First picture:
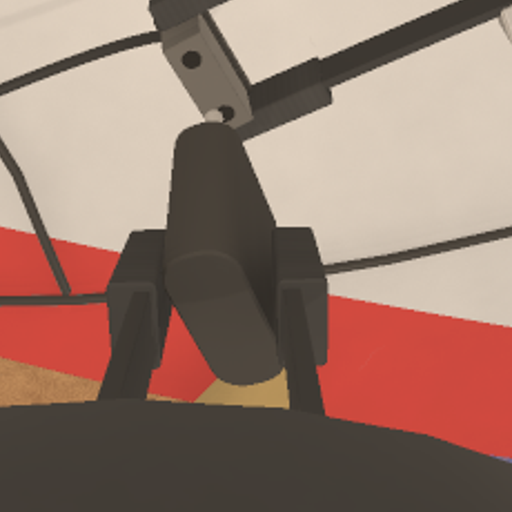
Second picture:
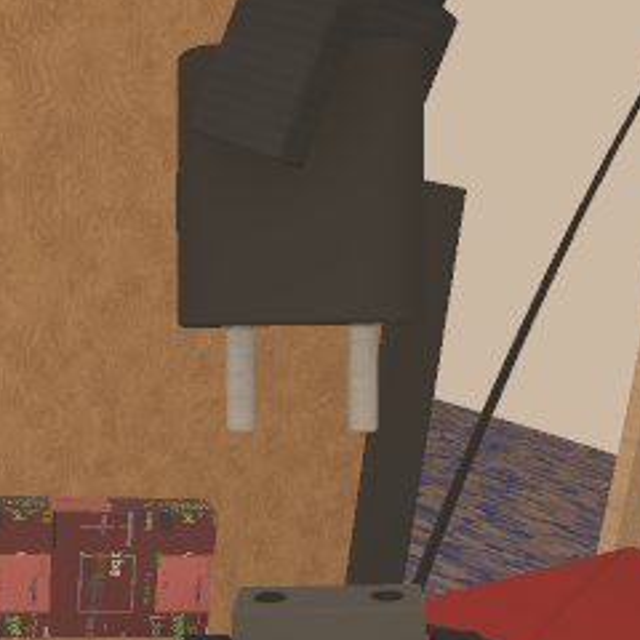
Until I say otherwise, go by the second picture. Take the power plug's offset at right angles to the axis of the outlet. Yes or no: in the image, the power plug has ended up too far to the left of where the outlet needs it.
Yes
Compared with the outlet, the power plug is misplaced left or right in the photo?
Left
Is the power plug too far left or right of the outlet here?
left
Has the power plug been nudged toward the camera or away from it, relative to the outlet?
Toward it
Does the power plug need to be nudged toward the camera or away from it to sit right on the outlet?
Away from it
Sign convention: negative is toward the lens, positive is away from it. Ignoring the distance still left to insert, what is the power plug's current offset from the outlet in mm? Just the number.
-1.0
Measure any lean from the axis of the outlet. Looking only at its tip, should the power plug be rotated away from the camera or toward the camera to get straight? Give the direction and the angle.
Away from the camera, 6°
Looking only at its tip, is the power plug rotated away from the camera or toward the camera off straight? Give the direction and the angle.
Toward the camera, 6°
